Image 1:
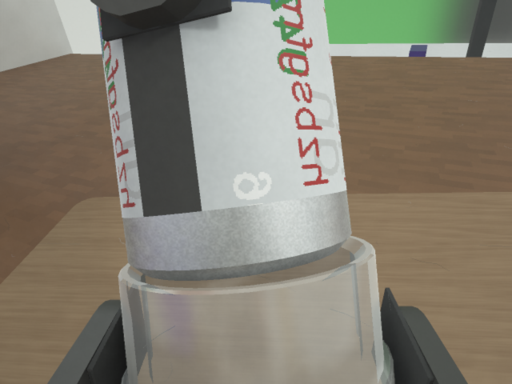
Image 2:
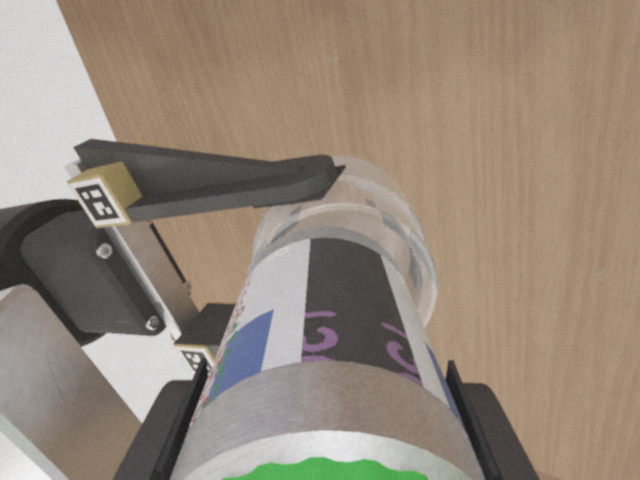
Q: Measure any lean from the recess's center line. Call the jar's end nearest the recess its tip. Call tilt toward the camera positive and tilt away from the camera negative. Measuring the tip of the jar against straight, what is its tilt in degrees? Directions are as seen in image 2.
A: -2°
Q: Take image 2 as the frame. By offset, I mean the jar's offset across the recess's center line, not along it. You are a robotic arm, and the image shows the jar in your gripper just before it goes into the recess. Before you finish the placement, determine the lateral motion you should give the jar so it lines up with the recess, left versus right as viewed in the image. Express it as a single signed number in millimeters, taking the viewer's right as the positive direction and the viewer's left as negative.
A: +4.3 mm
